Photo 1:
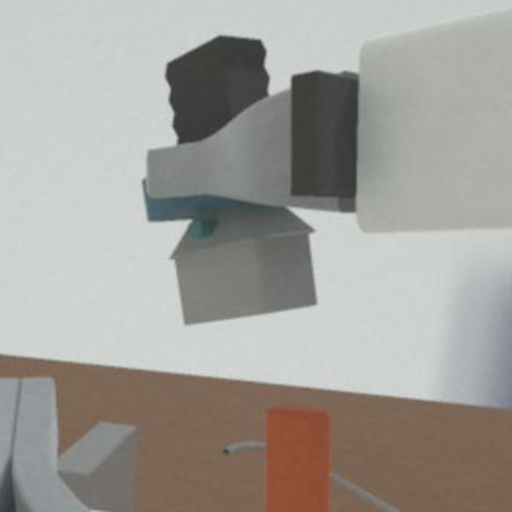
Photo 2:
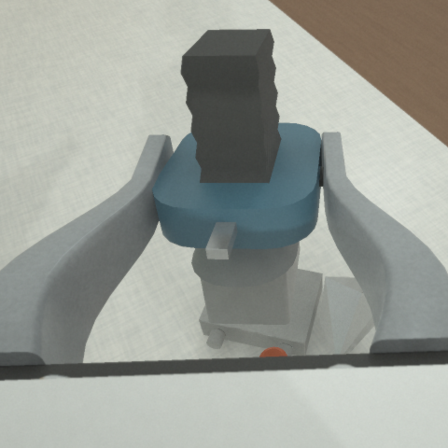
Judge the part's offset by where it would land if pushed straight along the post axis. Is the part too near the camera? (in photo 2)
No

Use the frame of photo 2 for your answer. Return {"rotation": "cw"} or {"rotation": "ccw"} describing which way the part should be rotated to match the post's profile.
{"rotation": "ccw"}

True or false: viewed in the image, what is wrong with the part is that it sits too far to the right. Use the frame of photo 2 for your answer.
False

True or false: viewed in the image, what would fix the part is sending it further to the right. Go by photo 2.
True

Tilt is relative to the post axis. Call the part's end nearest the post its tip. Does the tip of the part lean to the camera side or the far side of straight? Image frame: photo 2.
It leans to the camera side, by 8.3°.

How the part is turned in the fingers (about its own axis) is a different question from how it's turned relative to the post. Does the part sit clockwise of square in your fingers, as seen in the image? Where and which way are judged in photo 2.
Yes
